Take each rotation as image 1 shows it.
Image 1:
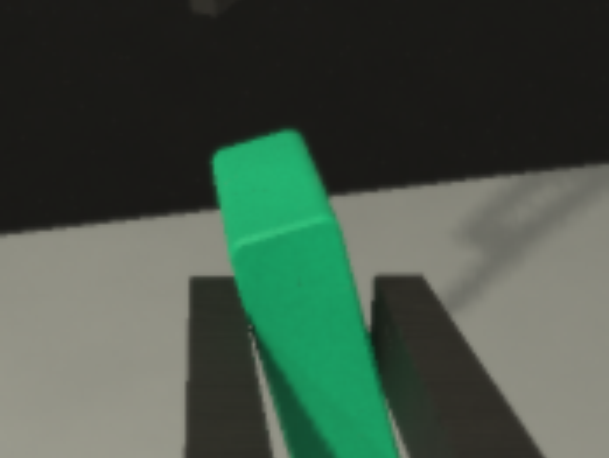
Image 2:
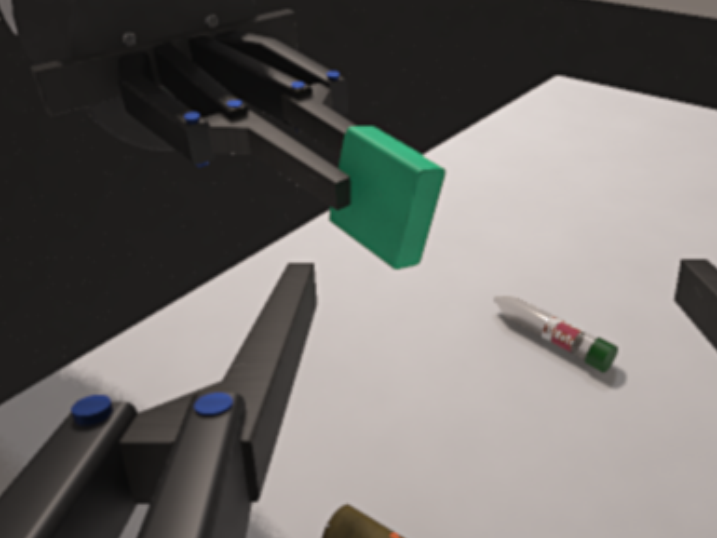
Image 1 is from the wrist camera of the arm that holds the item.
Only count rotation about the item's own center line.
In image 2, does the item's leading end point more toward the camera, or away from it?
Toward
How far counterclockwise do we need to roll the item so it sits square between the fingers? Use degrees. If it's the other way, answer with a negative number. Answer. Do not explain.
-17
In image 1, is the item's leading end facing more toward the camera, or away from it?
Away
